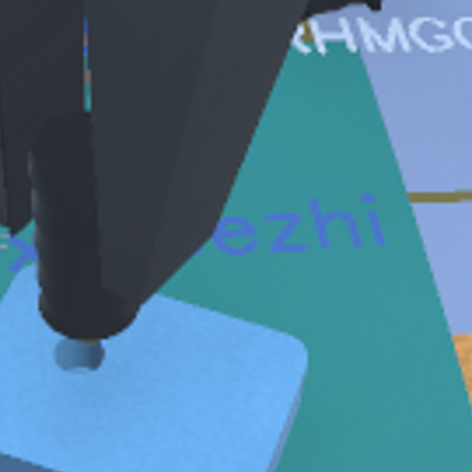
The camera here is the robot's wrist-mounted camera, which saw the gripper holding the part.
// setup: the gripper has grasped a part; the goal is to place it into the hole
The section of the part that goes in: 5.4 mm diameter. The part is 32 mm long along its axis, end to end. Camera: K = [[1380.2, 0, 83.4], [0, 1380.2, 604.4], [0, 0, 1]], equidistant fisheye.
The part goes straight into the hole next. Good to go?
Not yet. Move the part 1.4 mm left and 1.2 mm to the near side. Then push it straight in.
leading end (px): [90, 337]
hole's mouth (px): [79, 354]
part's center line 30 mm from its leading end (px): [85, 160]
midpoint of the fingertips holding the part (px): [92, 227]
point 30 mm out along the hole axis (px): [72, 180]
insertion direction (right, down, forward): [0.02, 0.45, 0.89]
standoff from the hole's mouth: 1.8 mm
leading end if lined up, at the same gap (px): [78, 345]
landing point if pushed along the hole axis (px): [90, 346]
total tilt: 0.0°
